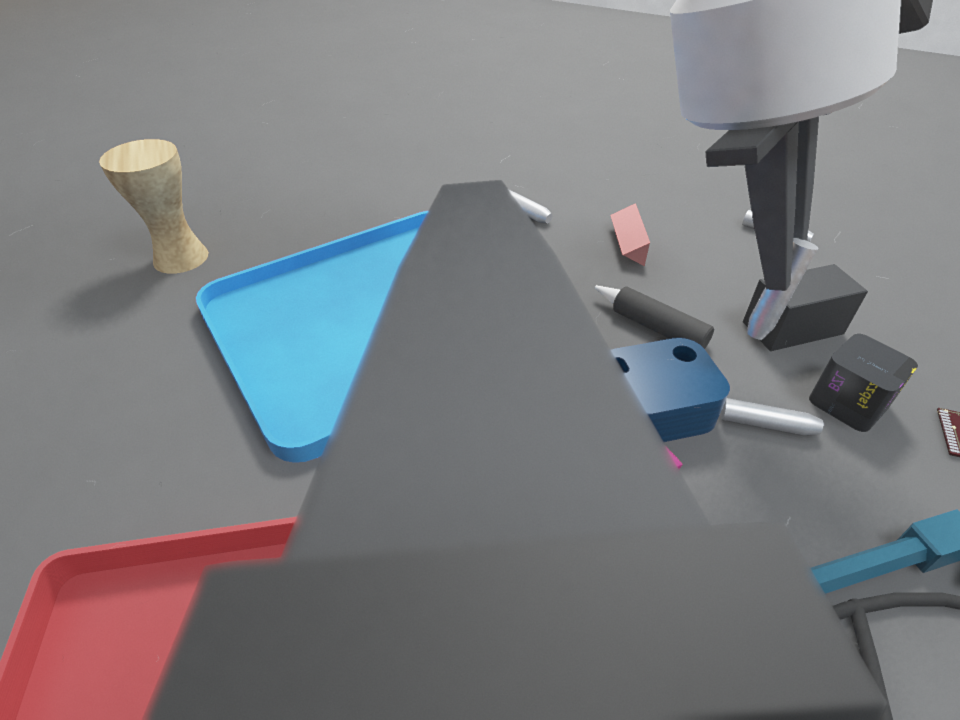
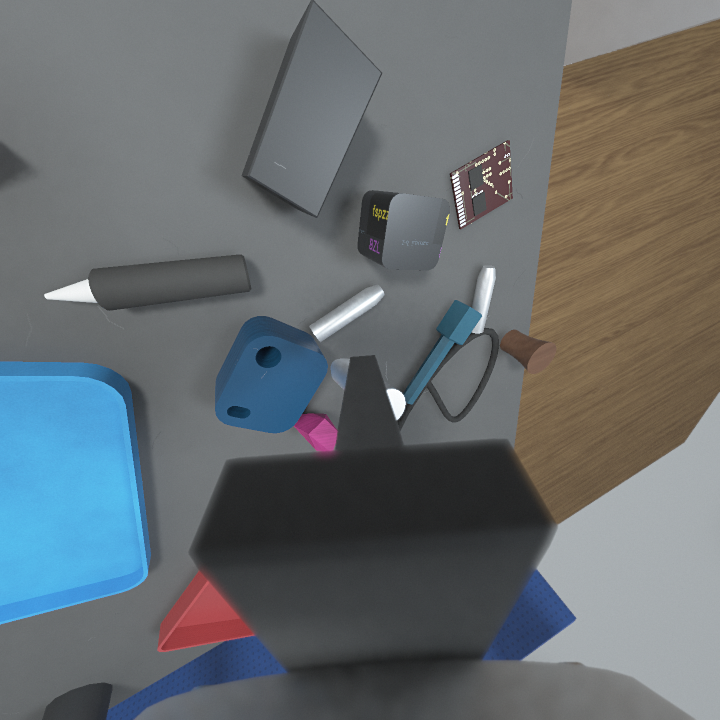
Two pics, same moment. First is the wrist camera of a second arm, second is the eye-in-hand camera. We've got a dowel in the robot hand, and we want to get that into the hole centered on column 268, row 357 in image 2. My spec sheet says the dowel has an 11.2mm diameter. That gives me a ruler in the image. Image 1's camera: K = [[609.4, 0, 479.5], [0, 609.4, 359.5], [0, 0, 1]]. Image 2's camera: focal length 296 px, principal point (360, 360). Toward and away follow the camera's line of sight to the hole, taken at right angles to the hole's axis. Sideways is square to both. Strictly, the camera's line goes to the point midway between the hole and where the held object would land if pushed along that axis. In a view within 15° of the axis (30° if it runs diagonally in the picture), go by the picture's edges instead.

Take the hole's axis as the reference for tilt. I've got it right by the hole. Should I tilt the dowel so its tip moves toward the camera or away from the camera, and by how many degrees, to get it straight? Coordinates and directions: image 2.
Tip toward the camera, 14.6°
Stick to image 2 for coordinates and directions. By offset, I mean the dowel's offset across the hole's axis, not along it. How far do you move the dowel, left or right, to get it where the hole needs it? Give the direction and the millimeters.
27 mm left
